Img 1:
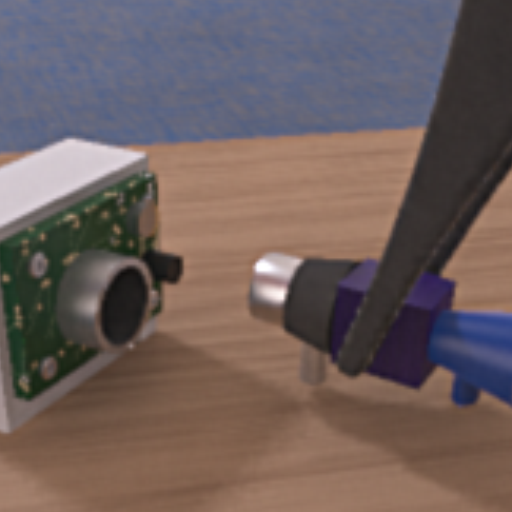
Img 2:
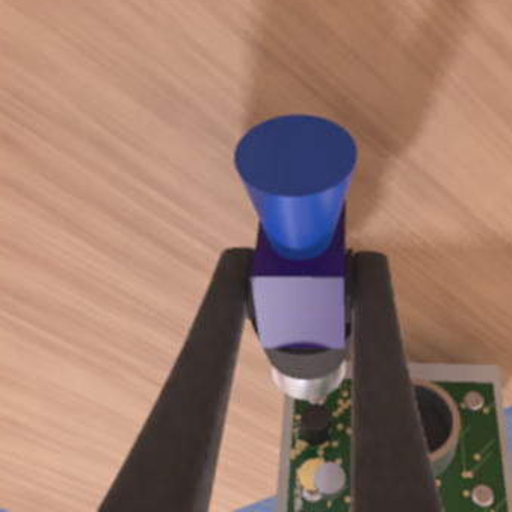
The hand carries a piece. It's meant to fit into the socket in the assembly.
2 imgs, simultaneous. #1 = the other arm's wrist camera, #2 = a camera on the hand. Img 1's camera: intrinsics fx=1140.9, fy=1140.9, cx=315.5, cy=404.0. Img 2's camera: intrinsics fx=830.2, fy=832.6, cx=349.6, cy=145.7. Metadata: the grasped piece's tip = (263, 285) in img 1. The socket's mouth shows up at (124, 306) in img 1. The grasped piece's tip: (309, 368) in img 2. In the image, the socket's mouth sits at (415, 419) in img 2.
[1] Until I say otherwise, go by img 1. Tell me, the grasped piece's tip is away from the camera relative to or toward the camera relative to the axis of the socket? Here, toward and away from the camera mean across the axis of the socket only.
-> away
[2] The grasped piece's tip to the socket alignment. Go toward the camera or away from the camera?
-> toward
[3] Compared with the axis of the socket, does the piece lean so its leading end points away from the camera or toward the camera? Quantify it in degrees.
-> toward, 3.1°
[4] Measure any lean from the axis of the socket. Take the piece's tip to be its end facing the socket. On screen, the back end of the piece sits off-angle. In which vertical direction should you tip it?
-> Up
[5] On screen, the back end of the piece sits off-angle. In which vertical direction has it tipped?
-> Down
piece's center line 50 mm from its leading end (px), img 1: (483, 348)
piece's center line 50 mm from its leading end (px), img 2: (298, 196)
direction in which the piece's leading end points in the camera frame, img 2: [0.00, 0.75, 0.66]
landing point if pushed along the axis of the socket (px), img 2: (309, 415)
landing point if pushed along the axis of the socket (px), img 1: (186, 267)
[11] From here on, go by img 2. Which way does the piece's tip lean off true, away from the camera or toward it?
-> Toward
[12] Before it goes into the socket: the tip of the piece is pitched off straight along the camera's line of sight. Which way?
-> Toward the lens
